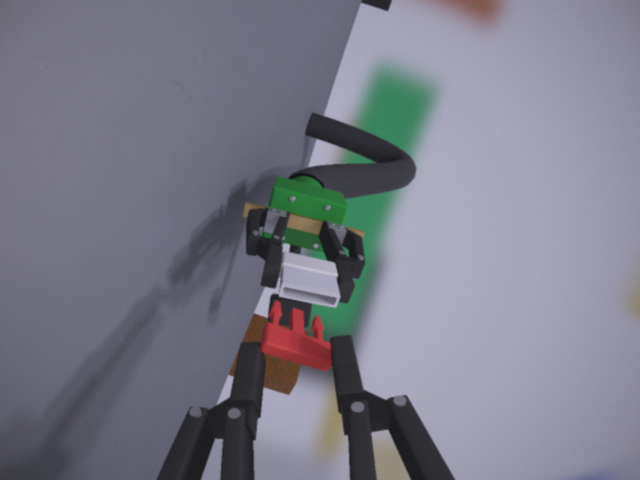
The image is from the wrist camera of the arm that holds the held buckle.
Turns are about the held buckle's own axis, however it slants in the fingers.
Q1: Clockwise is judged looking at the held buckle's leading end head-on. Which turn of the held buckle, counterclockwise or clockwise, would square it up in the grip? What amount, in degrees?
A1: clockwise, 30°

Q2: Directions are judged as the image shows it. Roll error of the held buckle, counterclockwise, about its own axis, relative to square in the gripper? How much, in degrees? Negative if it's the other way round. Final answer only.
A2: -30
